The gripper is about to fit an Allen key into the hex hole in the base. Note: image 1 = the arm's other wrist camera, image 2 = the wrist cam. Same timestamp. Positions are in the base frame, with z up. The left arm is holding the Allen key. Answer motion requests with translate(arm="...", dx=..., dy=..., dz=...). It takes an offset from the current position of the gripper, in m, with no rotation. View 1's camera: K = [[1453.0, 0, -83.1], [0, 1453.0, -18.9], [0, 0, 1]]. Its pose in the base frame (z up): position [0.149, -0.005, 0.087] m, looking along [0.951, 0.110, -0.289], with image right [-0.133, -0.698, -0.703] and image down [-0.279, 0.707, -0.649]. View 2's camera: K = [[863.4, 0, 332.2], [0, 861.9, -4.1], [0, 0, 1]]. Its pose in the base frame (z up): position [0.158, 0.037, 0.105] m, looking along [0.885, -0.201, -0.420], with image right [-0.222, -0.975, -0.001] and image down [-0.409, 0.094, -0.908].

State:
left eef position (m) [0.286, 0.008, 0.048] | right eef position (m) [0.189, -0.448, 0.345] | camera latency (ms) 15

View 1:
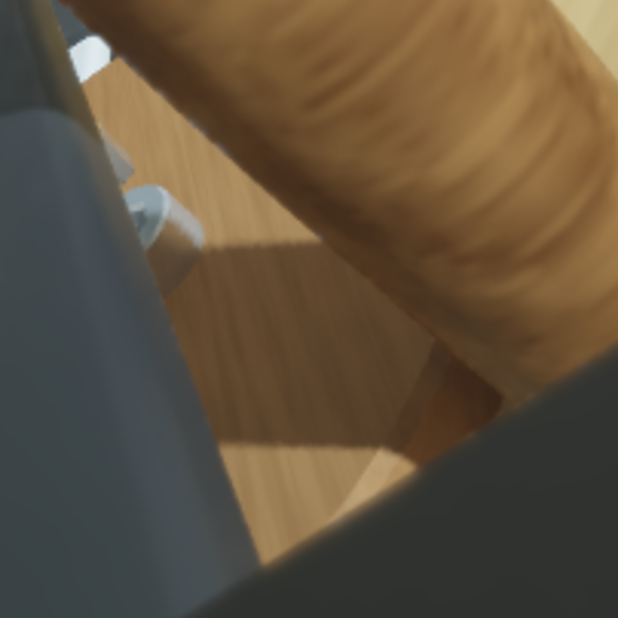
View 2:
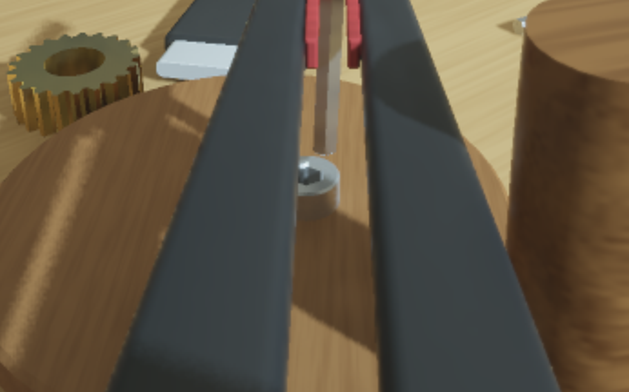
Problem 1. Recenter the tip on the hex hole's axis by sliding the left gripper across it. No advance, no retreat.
translate(arm="left", dx=-0.001, dy=0.003, dz=0.000)
